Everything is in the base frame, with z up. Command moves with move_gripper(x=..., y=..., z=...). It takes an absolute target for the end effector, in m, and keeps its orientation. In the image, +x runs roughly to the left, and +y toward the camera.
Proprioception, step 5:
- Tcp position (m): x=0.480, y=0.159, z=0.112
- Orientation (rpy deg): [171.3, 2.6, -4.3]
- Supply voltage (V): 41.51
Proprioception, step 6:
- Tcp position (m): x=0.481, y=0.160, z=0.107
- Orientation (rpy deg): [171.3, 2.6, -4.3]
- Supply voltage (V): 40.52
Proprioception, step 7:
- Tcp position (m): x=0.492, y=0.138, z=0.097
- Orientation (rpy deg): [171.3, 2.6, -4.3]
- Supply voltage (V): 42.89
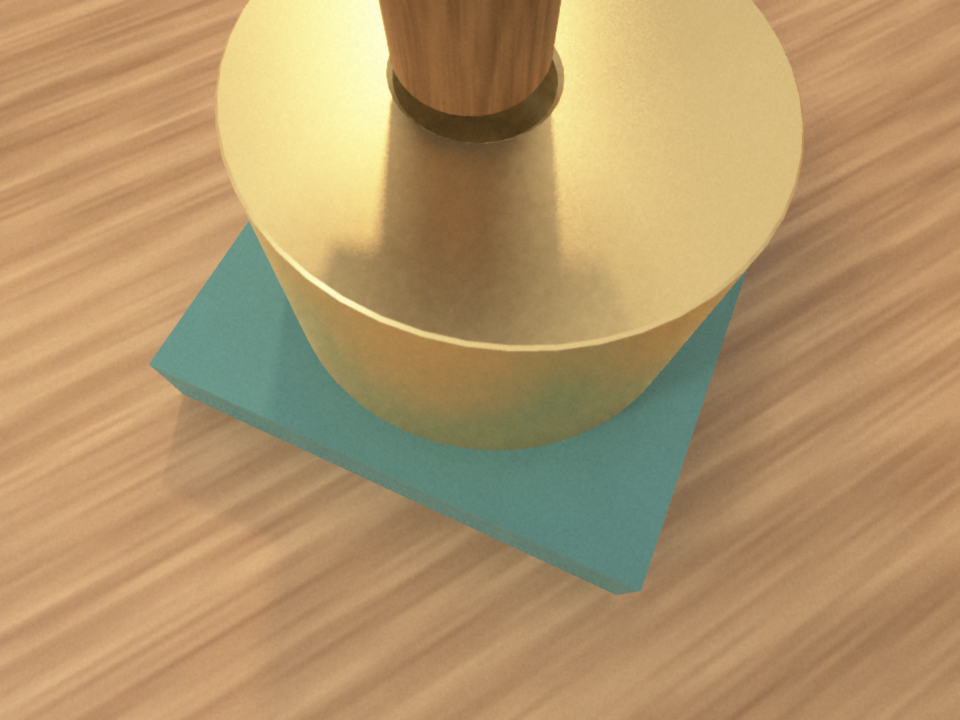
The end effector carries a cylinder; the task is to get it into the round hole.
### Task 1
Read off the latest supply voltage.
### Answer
42.89 V

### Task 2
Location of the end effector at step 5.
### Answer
x=0.480, y=0.159, z=0.112

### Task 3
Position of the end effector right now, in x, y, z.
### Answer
x=0.492, y=0.138, z=0.097
